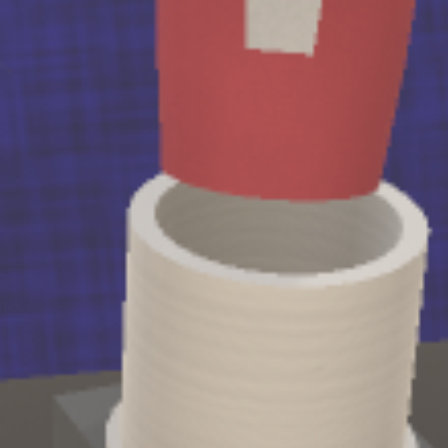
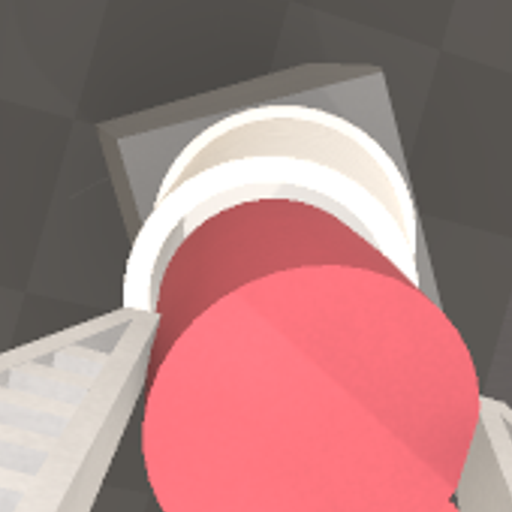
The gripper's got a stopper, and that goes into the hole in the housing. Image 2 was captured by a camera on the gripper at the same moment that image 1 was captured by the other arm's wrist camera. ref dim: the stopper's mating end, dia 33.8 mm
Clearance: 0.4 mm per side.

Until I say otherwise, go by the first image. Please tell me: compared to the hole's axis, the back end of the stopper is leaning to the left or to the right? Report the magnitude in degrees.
1° right
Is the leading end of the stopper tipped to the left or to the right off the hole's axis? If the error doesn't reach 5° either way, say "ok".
ok
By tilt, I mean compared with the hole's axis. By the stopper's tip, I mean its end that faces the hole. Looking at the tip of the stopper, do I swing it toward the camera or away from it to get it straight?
Away
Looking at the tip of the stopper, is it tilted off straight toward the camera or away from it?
Toward
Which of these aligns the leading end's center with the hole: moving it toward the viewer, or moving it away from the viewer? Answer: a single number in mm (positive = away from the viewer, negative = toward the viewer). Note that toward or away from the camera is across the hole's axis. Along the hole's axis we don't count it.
0.2
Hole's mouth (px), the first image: [279, 217]
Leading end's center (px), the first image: [270, 175]
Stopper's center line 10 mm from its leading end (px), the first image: [276, 103]
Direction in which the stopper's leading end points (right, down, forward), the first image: [-0.08, 0.96, 0.26]
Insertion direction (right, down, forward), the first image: [-0.07, 0.89, 0.46]
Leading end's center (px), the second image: [269, 305]
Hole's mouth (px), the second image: [271, 301]
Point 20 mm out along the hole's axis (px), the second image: [261, 352]
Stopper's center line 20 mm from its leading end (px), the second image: [293, 368]
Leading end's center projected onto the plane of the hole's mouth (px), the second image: [272, 291]
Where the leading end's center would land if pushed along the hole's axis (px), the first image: [267, 217]
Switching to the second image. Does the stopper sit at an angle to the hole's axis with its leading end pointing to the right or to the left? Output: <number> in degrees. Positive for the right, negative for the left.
-12
